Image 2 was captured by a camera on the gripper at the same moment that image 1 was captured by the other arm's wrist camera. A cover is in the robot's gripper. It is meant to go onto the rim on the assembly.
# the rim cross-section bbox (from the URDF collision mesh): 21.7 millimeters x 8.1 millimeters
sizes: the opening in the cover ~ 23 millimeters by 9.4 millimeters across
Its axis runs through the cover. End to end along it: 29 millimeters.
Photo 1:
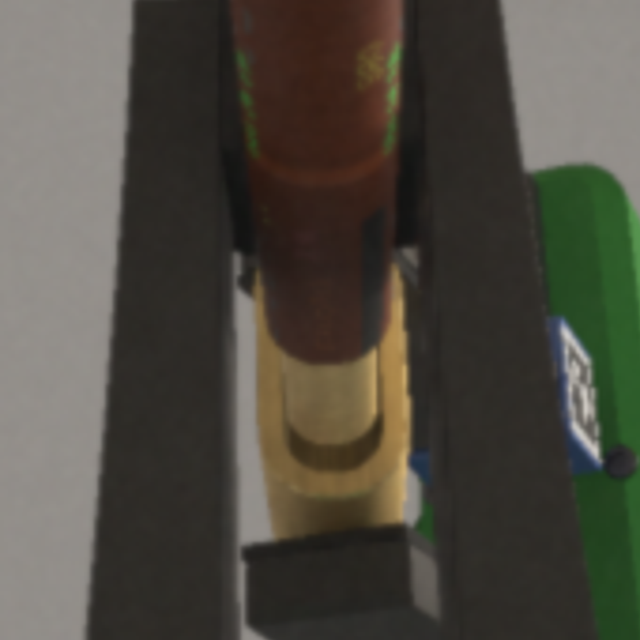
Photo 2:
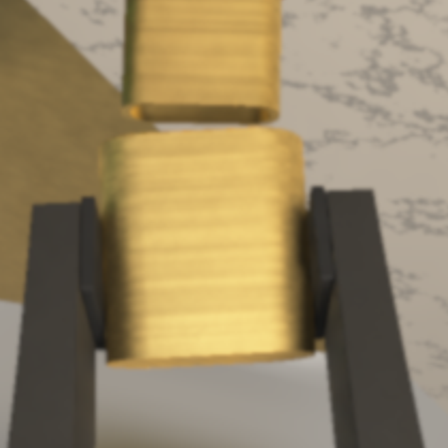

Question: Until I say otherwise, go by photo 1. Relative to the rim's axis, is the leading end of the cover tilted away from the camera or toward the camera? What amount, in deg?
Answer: Toward, 4°

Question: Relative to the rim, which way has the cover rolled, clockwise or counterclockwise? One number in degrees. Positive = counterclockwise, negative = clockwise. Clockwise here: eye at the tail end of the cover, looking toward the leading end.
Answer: 0
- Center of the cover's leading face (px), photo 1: (330, 357)
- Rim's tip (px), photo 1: (328, 336)
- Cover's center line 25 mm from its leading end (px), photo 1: (333, 444)
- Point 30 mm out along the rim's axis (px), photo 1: (333, 463)
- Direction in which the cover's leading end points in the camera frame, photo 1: [-0.02, -0.42, -0.91]
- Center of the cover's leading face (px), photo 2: (200, 146)
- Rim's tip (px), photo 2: (200, 114)
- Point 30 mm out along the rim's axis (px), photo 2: (195, 332)
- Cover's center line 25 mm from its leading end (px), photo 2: (209, 328)
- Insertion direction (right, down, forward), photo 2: [0.02, -0.99, 0.12]
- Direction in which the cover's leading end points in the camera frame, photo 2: [-0.05, -0.99, 0.12]
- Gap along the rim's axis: 4 mm
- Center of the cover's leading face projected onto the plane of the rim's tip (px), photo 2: (200, 114)
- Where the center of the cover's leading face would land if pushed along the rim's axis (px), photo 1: (329, 335)
